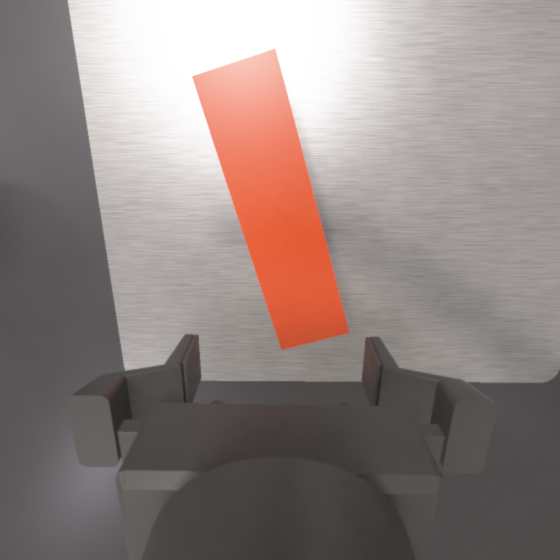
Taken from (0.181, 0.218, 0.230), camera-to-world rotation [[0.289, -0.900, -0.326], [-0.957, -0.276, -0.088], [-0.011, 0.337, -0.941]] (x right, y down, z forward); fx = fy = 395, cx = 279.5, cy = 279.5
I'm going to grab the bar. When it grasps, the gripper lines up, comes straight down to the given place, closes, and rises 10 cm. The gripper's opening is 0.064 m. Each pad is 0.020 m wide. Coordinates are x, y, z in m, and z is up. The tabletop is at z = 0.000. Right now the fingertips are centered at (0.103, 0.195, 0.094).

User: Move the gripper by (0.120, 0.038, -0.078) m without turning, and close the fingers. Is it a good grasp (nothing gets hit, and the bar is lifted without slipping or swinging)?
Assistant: No.
